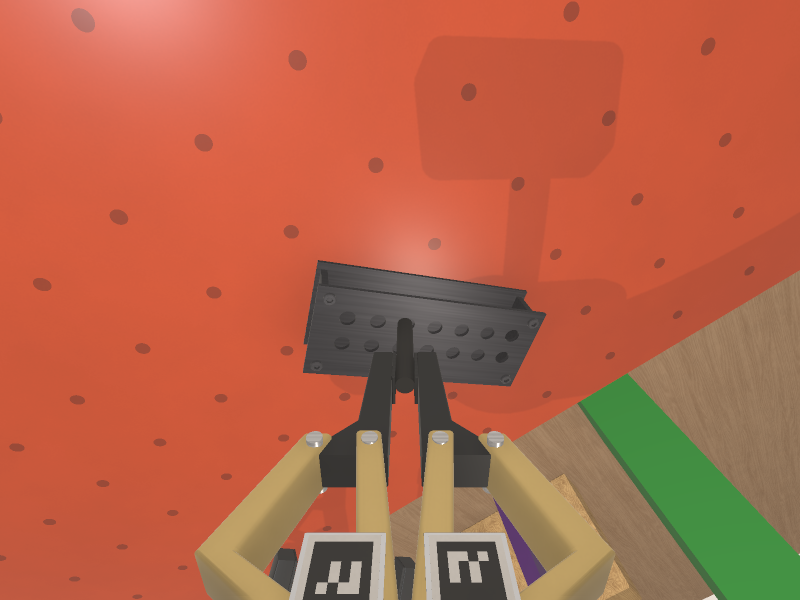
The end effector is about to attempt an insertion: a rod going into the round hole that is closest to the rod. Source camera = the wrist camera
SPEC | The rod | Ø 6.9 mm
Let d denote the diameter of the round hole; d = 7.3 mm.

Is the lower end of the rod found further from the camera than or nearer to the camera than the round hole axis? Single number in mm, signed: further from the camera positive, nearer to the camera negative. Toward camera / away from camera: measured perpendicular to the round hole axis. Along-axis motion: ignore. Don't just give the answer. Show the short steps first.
Tip at [404, 324], round hole at [407, 324]
Gap along the axis ≈ 1.0 mm
Pushed straight in, it lands at [404, 323]
Its miss has a component of 2.1 px nearer to the camera
Scale that way ≈ 1.75 px/mm
Offset = 2.1 / 1.75 = 1.2 mm
So: -1.2

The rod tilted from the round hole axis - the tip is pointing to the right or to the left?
right

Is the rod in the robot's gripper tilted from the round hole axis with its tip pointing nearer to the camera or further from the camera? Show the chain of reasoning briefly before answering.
Tip at [404, 324]
30 mm back along its center line: [404, 360]
If it were straight, that would be at [419, 368]
The difference has a component of 10.4 px nearer to the camera
At about 1.9 px/mm, that's 10.4 / 1.9 = 5.5 mm
Its rear end leans asin(5.5 / 30) = 11° that way, so its tip points further from the camera
So: further
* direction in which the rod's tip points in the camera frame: [0.00, -0.40, 0.91]
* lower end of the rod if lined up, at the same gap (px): [407, 325]
